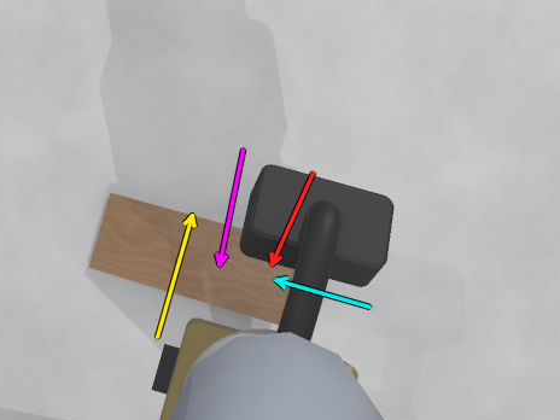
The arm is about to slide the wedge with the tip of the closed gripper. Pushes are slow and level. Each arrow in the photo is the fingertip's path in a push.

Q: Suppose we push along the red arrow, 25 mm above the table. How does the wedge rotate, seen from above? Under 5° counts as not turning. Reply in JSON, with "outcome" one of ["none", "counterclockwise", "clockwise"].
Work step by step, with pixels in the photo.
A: The push goes from (313, 173) to (272, 264).
In the photo, it goes mostly down.
The center of mass is at (218, 264).
The push's line passes right of the center of mass.
Pushing down, right of the center of mass, turns it clockwise.
Answer: {"outcome": "clockwise"}
